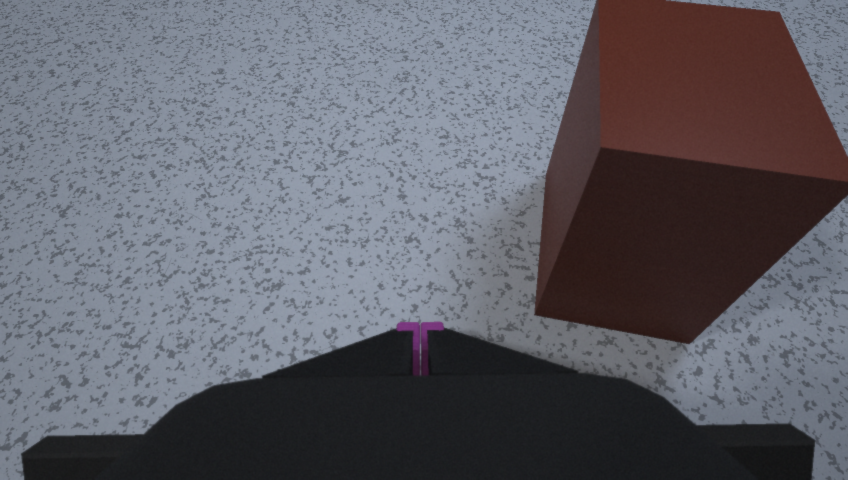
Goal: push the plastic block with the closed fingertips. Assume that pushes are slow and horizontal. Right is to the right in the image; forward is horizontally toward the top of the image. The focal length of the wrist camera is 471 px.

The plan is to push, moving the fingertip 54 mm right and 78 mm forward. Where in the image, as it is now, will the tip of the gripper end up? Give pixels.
(560, 161)

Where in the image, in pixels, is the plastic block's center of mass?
(646, 176)

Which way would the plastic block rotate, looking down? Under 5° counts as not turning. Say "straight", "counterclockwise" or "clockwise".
clockwise

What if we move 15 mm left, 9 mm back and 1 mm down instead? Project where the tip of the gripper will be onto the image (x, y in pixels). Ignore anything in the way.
(368, 378)

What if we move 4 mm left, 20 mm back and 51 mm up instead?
(396, 332)

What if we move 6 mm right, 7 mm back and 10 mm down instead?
(442, 383)
